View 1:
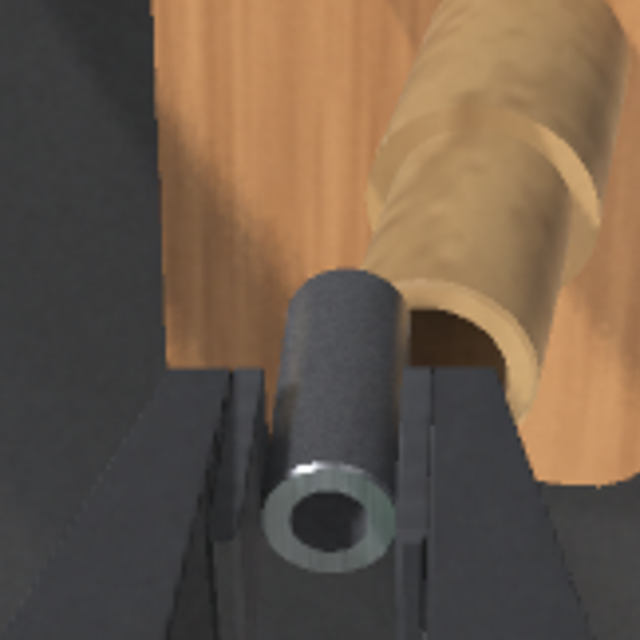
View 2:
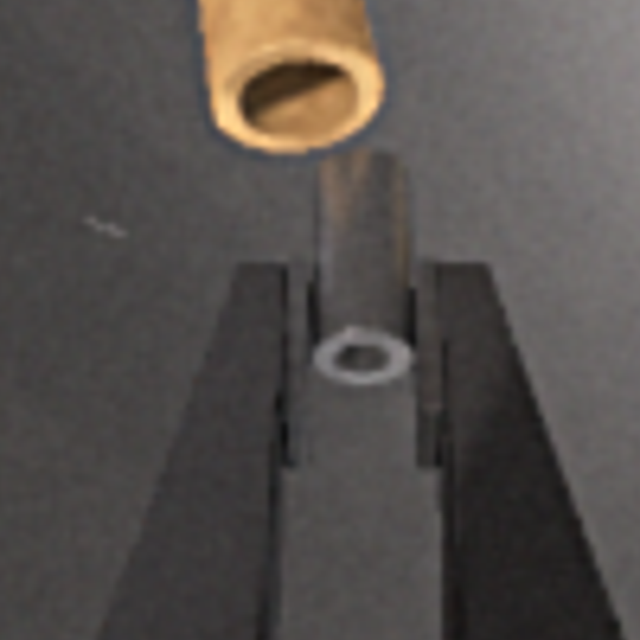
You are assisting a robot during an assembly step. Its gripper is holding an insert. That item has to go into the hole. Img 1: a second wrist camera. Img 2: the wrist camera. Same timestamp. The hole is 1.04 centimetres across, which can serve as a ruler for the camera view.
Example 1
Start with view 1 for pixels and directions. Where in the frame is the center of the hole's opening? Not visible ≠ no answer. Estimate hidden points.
(433, 371)
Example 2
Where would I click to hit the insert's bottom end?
(348, 319)
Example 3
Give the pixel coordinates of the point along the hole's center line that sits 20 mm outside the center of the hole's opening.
(372, 576)
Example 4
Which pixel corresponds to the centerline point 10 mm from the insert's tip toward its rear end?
(339, 419)
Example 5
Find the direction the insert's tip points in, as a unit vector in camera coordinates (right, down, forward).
[0.00, -0.46, 0.89]
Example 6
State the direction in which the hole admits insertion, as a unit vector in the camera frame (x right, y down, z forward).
[0.16, -0.44, 0.88]
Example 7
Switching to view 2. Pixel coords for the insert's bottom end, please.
(363, 178)
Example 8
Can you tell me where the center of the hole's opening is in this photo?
(298, 100)
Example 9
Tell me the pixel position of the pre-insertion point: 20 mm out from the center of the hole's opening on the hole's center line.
(333, 289)
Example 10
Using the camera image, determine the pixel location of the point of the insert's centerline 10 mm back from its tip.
(363, 269)
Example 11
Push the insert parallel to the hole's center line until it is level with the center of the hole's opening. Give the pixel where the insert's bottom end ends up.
(355, 142)
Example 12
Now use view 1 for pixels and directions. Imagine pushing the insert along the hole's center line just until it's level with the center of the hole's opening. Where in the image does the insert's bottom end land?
(362, 283)
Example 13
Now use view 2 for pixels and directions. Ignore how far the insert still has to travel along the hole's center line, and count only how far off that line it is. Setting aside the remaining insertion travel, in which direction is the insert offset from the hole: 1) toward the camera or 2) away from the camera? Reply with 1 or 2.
2
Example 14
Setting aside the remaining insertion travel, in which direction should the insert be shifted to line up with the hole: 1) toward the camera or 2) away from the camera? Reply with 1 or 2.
1
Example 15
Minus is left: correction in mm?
-4.1 mm
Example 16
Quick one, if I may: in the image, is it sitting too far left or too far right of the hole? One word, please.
right
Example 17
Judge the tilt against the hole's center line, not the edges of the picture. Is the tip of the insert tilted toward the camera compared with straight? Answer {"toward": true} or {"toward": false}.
{"toward": false}
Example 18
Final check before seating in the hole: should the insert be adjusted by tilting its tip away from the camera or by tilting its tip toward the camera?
It should be adjusted by tilting its tip 2° toward the camera.
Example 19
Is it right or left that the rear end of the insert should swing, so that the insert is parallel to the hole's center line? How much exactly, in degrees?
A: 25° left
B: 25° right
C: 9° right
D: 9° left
C
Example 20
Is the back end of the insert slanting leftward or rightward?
It slants leftward.
